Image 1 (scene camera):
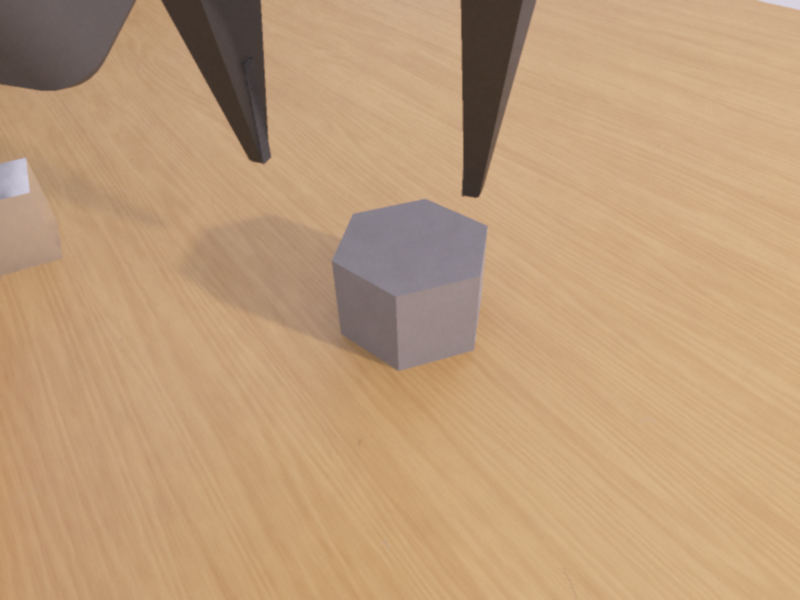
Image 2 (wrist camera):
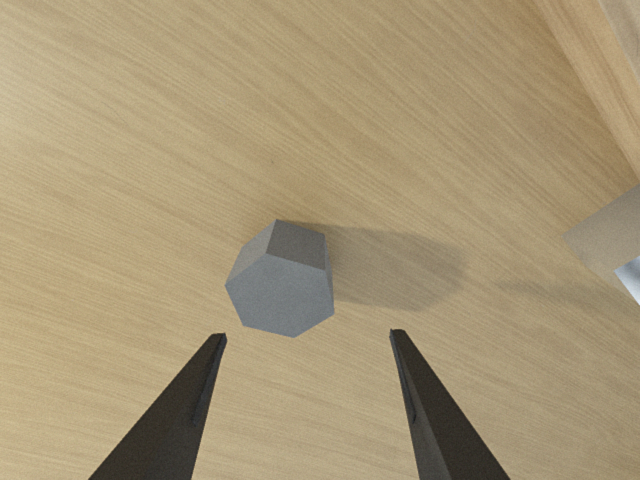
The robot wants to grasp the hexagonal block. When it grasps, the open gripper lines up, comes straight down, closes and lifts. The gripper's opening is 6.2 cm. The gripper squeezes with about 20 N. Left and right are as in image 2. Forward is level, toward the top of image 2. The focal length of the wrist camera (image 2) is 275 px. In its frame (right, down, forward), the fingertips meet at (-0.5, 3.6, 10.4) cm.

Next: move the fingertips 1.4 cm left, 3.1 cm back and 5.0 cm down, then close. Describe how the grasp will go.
It slips out as the fingers close.

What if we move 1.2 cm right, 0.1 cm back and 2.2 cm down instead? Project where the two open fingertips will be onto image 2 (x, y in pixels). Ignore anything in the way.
(266, 298) and (404, 295)

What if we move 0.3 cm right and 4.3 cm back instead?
(249, 399) and (383, 397)
